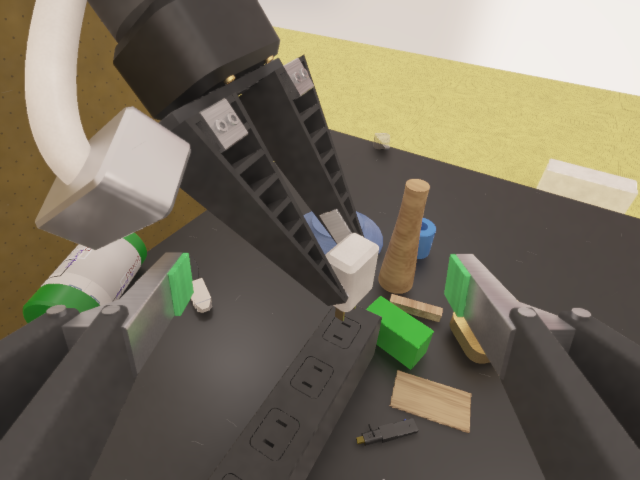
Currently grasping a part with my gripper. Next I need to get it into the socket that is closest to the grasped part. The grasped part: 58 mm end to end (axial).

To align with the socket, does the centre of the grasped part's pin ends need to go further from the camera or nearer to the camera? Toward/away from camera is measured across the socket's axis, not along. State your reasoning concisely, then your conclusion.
Tip at (345, 312), socket at (342, 331)
Gap along the axis ≈ 24.9 mm
Pushed straight in, it lands at (342, 335)
Its miss has a component of 4.6 px nearer to the camera
Scale that way ≈ 1.18 px/mm
Offset = 4.6 / 1.18 = 3.9 mm
Answer: further
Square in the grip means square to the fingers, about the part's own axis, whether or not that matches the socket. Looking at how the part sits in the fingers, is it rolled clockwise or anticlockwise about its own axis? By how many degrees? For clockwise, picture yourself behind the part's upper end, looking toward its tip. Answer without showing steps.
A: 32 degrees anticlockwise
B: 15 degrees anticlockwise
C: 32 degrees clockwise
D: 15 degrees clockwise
D
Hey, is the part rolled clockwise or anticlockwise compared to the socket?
clockwise
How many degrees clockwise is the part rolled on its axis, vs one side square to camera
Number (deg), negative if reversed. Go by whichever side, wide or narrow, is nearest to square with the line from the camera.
31
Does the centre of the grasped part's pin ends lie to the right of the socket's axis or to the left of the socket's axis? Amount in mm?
right, 0.6 mm
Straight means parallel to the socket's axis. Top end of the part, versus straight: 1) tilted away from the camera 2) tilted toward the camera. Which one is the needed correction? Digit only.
1
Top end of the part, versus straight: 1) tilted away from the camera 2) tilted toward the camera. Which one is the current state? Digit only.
2
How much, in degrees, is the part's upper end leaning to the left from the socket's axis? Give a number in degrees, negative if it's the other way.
0
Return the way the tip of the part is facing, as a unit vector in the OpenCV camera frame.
[-0.03, 0.74, 0.67]
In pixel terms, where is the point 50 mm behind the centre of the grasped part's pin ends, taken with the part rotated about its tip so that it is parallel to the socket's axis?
(352, 256)
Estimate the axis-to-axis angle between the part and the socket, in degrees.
2 degrees
